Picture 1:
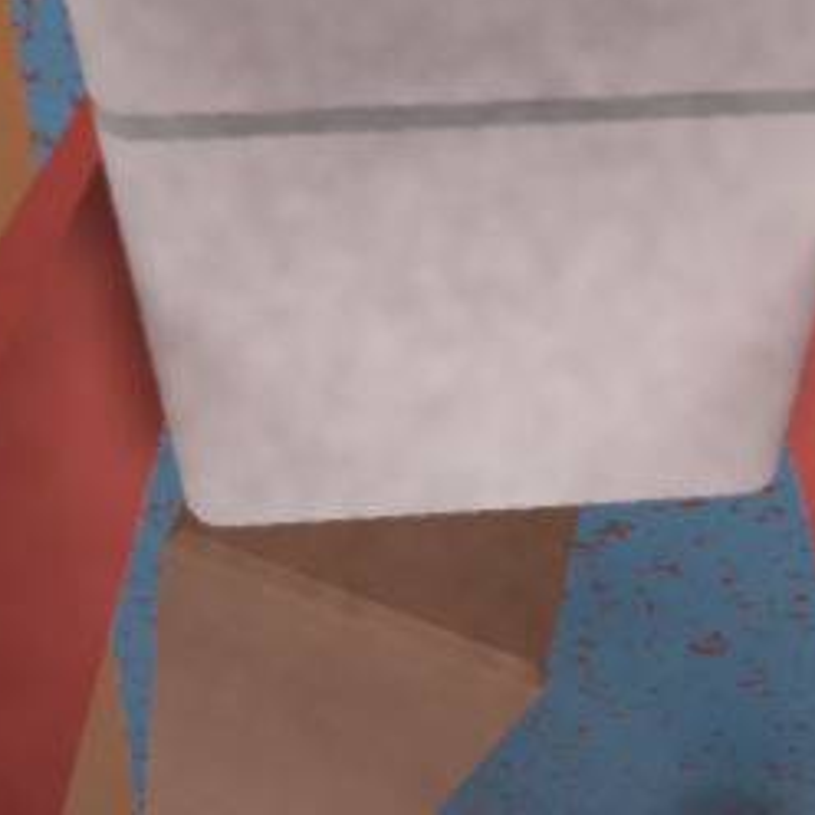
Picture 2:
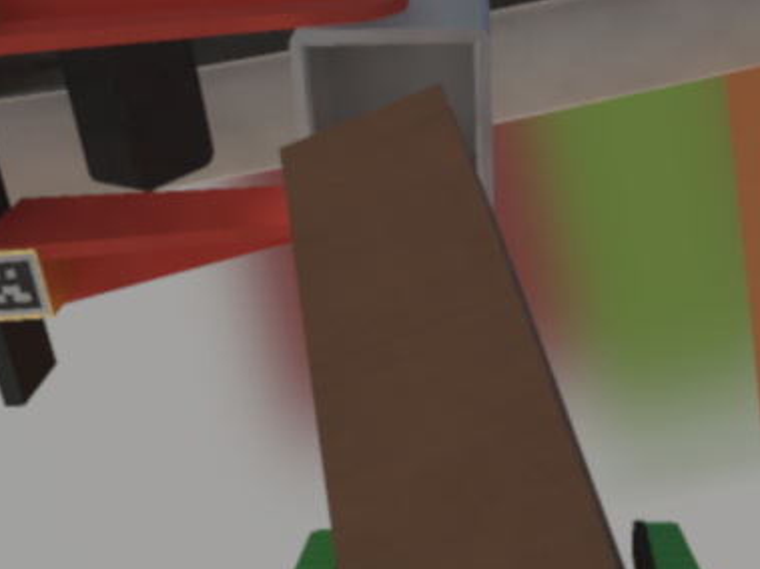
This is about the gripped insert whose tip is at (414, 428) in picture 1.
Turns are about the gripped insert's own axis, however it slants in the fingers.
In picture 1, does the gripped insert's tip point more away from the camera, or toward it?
Toward

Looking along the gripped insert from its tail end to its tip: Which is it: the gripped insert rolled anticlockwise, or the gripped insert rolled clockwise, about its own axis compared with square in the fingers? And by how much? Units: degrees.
Anticlockwise, 17.7°
